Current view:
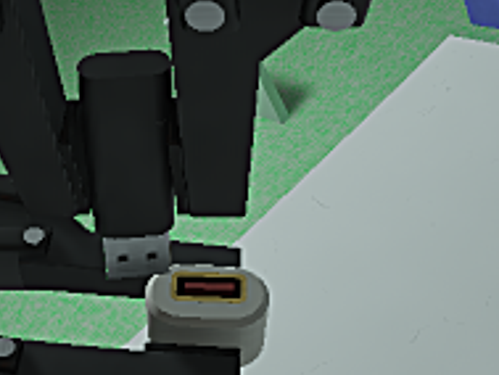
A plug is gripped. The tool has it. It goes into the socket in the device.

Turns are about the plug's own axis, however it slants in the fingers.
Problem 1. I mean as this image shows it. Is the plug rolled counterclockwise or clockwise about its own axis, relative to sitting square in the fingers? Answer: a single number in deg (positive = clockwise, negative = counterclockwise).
-11

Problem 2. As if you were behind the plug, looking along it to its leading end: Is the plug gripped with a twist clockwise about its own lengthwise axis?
no
